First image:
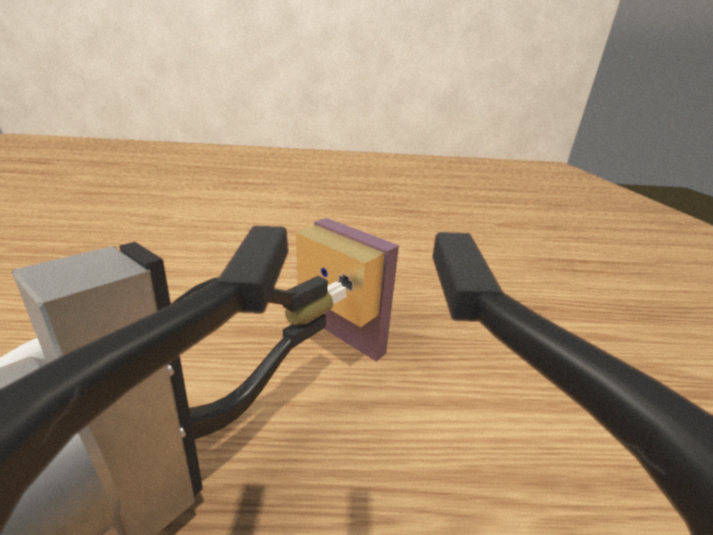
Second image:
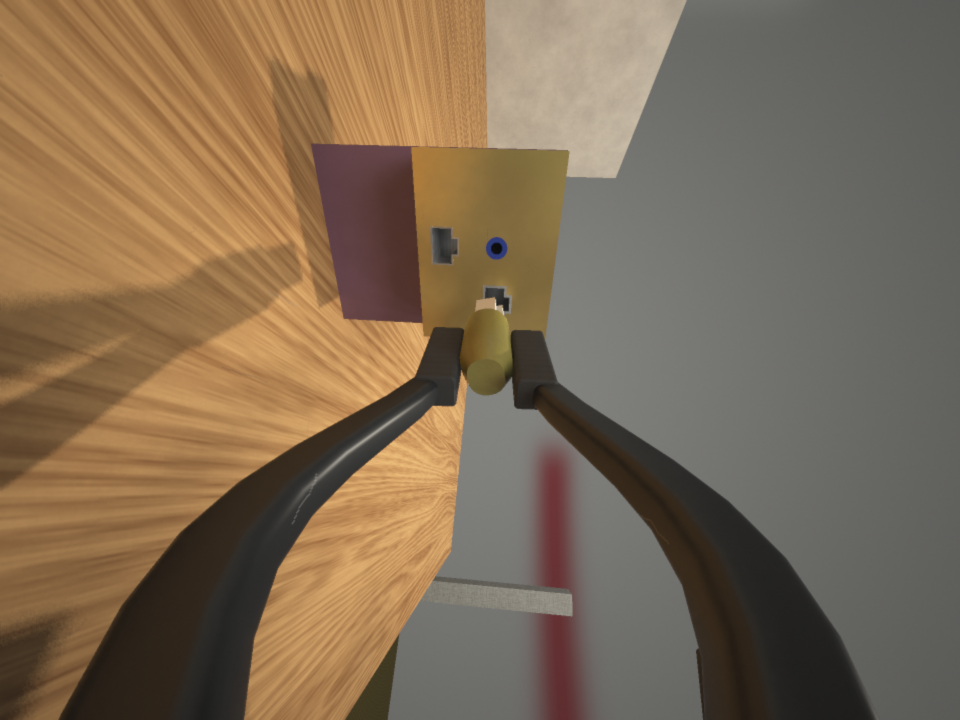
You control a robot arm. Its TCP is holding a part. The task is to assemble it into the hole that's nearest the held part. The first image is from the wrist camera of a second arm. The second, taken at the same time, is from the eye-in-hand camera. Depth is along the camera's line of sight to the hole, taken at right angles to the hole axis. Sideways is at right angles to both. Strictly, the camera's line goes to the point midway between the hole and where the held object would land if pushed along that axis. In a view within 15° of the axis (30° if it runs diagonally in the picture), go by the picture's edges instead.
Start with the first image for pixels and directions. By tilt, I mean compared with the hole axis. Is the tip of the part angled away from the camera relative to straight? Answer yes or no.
yes
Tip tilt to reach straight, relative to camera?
4.3° toward the camera.
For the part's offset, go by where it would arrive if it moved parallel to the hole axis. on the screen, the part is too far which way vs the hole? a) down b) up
a
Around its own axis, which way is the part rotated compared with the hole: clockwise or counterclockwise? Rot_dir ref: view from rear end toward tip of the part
Counterclockwise
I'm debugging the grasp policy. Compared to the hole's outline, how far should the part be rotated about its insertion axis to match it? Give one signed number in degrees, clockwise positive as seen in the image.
11.3°
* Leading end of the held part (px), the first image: [339, 290]
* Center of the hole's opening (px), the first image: [345, 283]
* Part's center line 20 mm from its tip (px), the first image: [318, 301]
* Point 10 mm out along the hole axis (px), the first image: [335, 288]
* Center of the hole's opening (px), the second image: [494, 303]
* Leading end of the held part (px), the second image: [488, 313]
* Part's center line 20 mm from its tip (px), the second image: [487, 338]
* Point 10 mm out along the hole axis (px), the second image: [492, 312]
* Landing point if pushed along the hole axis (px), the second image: [489, 307]
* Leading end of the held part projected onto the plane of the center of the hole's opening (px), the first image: [347, 286]
